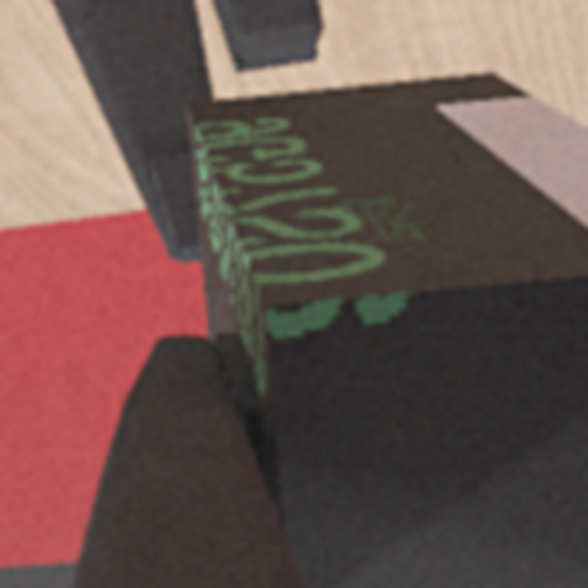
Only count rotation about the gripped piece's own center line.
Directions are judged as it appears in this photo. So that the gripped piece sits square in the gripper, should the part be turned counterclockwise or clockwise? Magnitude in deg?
Clockwise, 5.6°
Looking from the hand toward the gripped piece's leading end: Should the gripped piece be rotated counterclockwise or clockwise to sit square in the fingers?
Clockwise
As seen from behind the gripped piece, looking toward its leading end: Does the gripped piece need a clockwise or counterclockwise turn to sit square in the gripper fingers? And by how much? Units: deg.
Clockwise, 5.6°
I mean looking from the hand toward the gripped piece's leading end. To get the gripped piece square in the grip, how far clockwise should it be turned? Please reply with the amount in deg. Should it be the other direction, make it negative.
5.6
